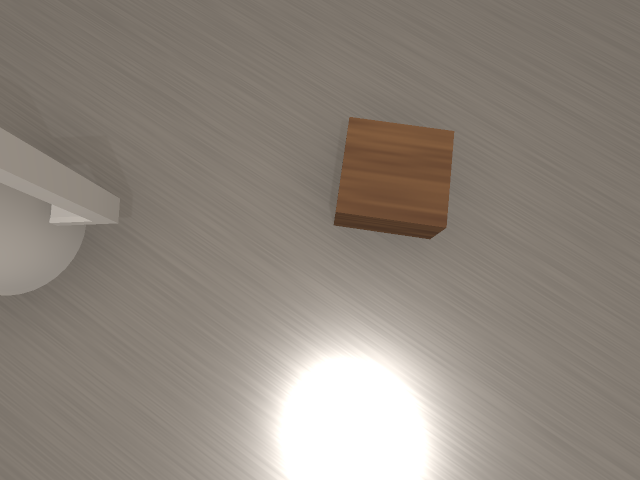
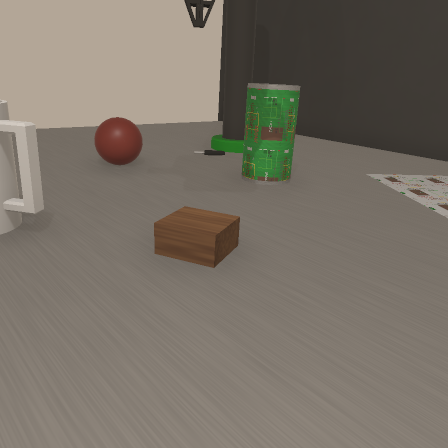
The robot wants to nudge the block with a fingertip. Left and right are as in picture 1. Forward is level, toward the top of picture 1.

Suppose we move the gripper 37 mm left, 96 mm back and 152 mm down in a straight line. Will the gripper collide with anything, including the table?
No.
